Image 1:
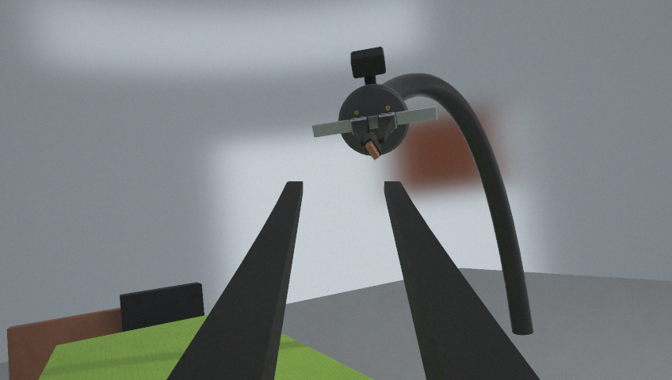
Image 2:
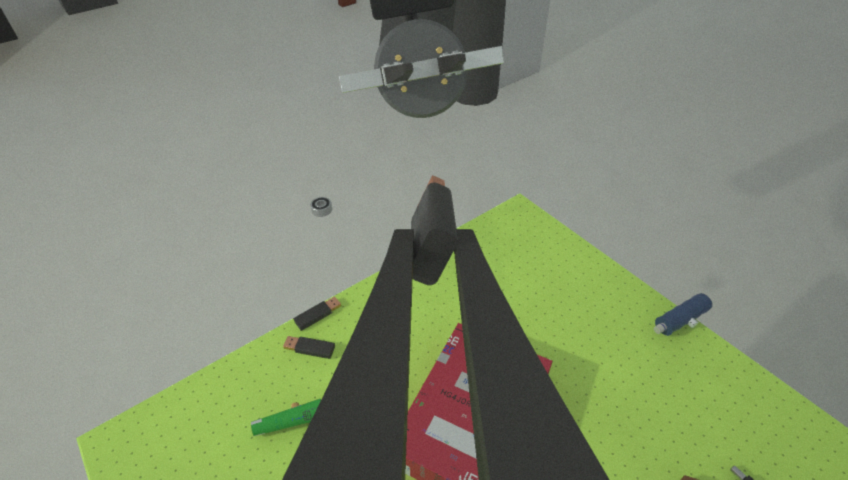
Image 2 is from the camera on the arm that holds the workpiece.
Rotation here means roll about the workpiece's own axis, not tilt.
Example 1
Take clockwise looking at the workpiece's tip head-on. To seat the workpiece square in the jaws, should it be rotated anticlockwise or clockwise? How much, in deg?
24.4° clockwise
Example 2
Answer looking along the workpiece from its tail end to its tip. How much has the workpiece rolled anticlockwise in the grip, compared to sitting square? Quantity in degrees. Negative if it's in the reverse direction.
-24.4
